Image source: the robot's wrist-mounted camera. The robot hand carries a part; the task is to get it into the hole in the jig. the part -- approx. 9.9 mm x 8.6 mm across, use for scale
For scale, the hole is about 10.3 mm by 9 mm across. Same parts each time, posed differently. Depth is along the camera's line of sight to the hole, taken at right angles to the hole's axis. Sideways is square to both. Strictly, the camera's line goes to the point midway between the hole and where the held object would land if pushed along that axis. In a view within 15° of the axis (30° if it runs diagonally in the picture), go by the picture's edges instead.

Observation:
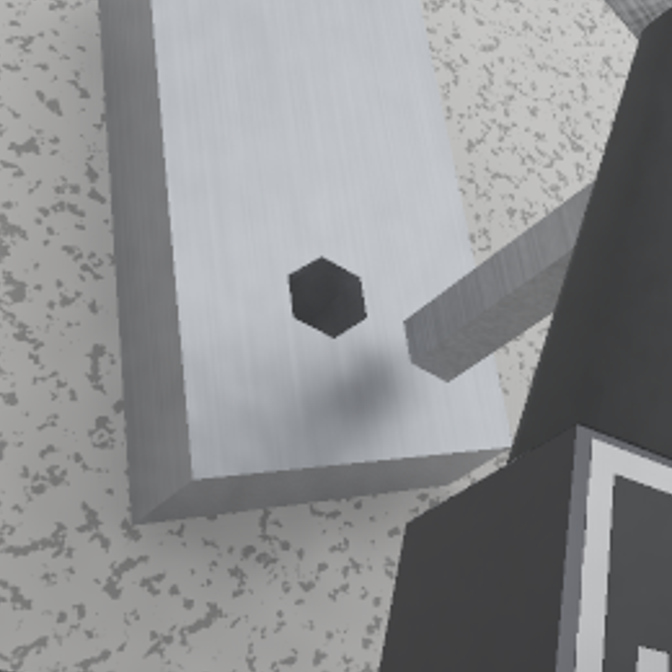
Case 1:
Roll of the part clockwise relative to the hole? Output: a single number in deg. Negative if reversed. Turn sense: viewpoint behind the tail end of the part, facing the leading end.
0
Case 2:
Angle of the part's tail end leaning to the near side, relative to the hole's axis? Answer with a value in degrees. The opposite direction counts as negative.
0
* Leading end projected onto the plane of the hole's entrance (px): (406, 365)
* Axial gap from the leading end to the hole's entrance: 6.5 mm

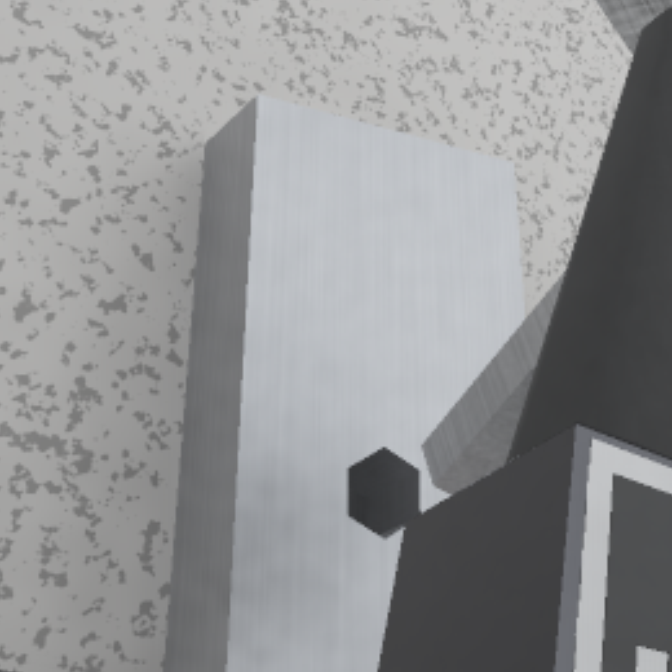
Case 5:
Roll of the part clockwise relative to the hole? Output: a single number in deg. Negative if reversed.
-1
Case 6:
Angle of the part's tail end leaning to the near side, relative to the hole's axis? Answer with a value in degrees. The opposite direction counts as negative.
-10
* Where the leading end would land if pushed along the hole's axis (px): (385, 506)
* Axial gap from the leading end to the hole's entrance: 14.6 mm

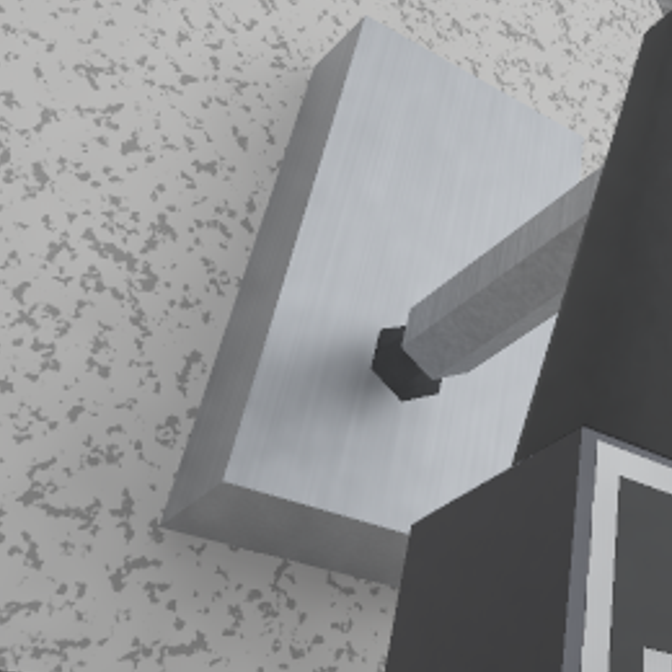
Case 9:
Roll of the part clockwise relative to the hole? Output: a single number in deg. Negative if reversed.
0
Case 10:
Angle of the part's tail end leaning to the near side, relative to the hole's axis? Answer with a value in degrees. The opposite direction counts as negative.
0
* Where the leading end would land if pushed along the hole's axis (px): (409, 361)
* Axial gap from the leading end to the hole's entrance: 5.5 mm

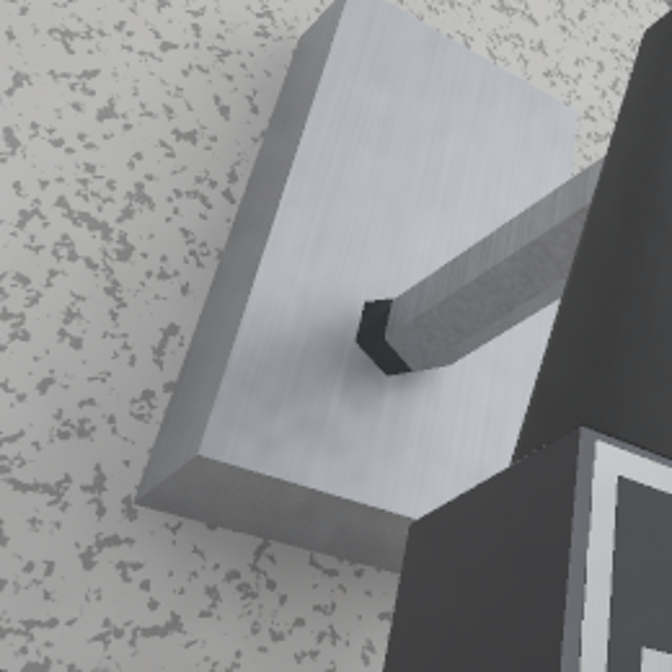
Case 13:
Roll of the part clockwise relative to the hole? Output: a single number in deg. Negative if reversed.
0
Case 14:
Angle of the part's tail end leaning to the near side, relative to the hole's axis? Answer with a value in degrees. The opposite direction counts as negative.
-1
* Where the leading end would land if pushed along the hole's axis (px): (412, 339)
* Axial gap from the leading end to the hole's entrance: 1.2 mm

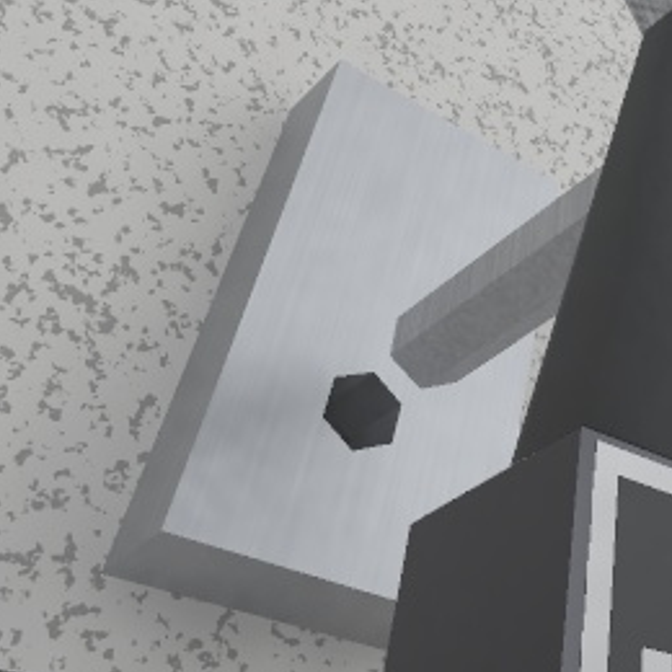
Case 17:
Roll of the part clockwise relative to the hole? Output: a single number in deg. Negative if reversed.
-2
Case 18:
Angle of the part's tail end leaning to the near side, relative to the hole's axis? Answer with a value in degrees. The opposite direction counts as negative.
-2
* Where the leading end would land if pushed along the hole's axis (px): (366, 393)
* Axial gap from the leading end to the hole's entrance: 12.3 mm

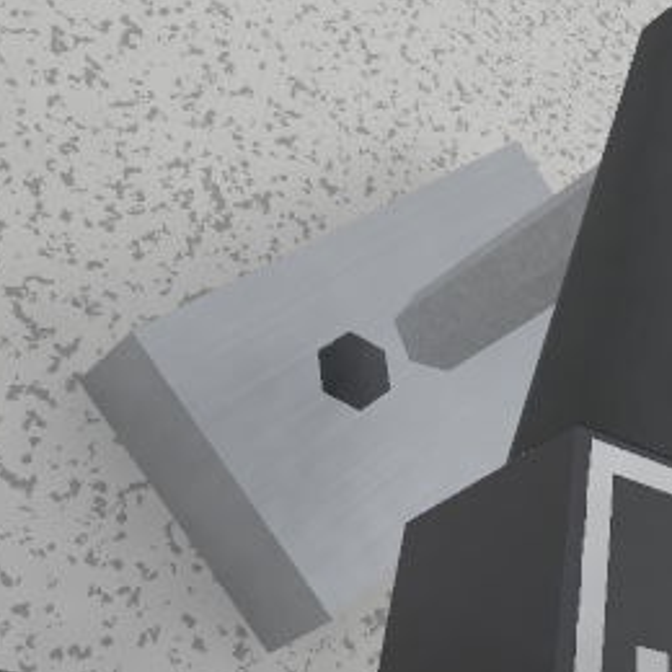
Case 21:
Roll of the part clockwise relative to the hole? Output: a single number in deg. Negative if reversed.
-16
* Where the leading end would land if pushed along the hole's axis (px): (358, 383)
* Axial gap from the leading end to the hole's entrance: 15.4 mm

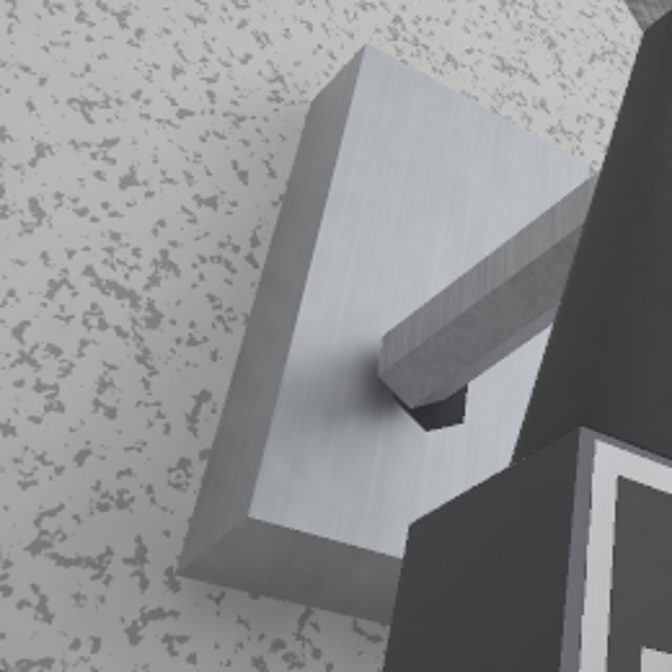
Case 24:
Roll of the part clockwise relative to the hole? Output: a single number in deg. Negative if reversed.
-3
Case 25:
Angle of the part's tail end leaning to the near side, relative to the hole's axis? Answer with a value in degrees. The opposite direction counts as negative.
-2
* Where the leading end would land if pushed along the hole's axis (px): (404, 375)
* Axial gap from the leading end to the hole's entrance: 1.1 mm

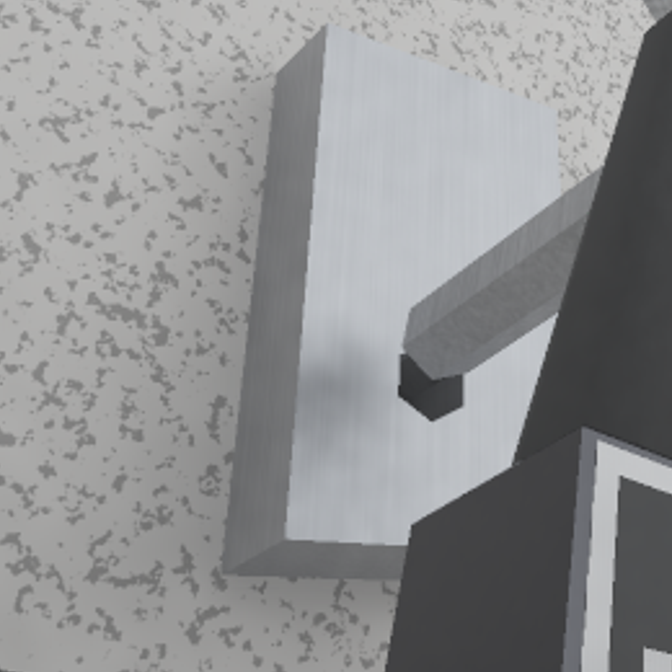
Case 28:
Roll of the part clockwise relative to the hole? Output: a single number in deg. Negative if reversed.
11
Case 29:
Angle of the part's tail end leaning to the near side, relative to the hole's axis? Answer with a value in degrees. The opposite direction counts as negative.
-1
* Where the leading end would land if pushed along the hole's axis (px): (396, 368)
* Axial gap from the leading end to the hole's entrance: 8.4 mm
